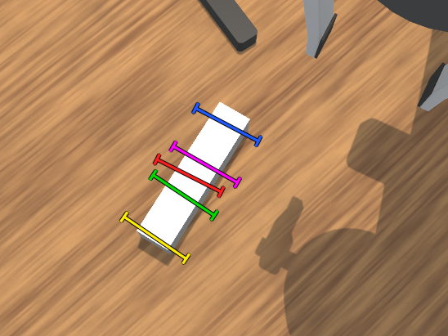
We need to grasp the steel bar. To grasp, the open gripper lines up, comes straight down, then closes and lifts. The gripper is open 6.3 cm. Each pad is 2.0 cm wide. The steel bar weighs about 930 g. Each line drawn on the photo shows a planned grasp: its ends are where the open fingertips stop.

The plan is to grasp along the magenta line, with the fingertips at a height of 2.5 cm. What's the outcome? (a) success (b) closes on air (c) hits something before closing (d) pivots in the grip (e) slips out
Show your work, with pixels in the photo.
Open fingertips: (173, 146) and (237, 182)
Way in: clear.
The fingers overlap it by 0.5 cm from their tips.
Width at the pads: 2.9 cm
Once gripped, the pads press on it head-on.
Weight: about 930 g
Center of mass: (195, 178), 1.3 cm horizontally from the middle of where it's gripped
The pads can hold that.
Answer: a
